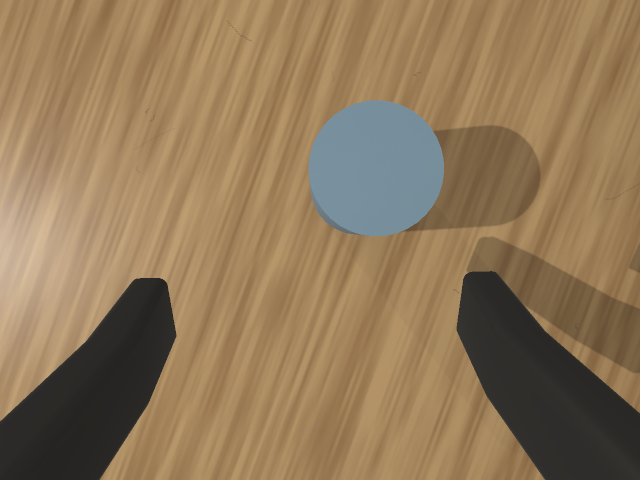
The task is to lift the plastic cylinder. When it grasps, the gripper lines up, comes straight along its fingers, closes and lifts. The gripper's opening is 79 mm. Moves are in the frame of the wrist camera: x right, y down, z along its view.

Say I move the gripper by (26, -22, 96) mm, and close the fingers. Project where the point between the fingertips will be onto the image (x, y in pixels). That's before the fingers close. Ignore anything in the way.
(371, 231)

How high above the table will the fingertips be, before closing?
60 mm

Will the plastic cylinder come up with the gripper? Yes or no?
No
